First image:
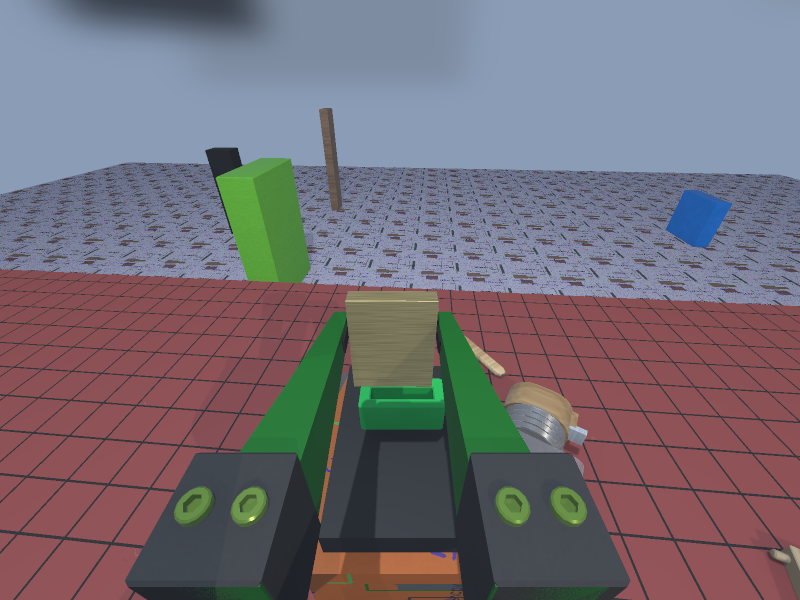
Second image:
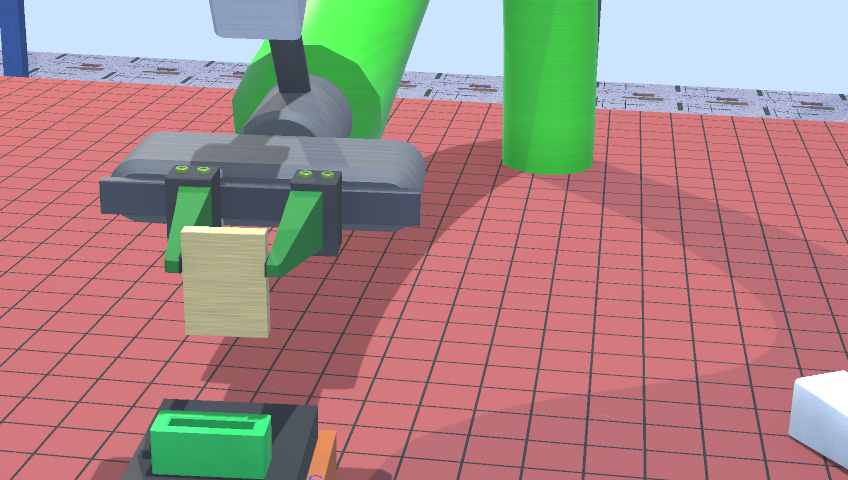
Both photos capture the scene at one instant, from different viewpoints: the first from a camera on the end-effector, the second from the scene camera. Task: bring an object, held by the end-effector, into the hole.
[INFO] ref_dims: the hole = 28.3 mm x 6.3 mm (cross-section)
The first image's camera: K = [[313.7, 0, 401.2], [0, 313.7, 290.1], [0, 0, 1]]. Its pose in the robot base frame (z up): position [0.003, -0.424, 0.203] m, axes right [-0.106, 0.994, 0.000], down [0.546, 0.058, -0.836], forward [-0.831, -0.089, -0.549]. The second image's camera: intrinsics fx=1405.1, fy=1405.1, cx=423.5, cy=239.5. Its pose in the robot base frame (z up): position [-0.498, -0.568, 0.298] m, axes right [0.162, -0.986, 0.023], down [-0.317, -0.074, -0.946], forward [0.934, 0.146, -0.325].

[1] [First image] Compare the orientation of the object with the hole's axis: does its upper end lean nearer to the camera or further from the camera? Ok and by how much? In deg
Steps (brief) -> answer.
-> If it were straight, the object would be seen about 41° from end-on
It's seen about 42° from end-on
Its upper end leans 42 - 41 = 1° further from the camera, so its bottom points nearer to the camera
=> Further, 1°
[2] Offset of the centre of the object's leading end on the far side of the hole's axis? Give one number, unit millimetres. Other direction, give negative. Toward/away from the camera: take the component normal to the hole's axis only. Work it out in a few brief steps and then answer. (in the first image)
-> The first image: bottom at [393, 380], hole at [401, 392]
The second image: bottom at [228, 333], hole at [211, 422]
Let g be the gap along the axis, d the offset away from the first image's camera, and s the offset to the right in the first image
s ≈ -3.5 mm
In the first image it looks 4.1 mm out along the axis: 0.63 g + 0.78 d + 0.01 s = 4.1
In the second image it looks 29.8 mm out along the axis: 0.9 g - 0.43 d + 0.09 s = 29.8
Solving: g = 26.0 mm, d = -15.7 mm
=> -15.7
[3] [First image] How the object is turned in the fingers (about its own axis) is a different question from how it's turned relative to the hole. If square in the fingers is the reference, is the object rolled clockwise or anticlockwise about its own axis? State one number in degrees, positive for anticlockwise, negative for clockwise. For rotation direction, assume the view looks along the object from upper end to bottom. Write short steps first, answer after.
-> Across its bottom, its midline runs from [355, 380] to [431, 380]
Square in the fingers, that would run from [355, 380] to [431, 380]
So it's rolled about 0°
=> 0
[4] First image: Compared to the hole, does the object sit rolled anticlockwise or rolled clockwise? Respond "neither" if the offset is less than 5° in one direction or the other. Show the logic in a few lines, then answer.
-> Across its bottom, its midline runs from [355, 380] to [431, 380]
Matched to the hole, that would run from [355, 380] to [431, 380]
So it's rolled about 0°
=> neither
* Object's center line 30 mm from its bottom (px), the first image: [392, 314]
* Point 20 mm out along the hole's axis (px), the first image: [401, 361]
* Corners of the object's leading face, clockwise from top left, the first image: [356, 374], [430, 375], [431, 387], [354, 386]
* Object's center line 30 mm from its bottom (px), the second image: [225, 250]
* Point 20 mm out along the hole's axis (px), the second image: [209, 367]
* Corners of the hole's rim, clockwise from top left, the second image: [171, 416], [255, 420], [251, 428], [167, 425]
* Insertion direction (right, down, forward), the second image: [-0.02, 0.95, 0.32]
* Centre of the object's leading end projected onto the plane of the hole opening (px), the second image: [229, 403]
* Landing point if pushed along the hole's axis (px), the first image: [394, 423]
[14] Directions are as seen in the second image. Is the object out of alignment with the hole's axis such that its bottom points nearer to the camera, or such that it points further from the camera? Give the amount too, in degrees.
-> Further, 1°
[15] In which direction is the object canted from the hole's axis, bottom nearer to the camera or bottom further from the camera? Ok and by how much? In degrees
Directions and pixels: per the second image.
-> Further, 1°
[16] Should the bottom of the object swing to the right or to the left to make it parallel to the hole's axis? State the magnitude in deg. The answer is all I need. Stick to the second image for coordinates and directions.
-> Left, 1°
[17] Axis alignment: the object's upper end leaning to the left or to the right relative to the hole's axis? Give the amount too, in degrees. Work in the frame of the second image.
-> Left, 1°
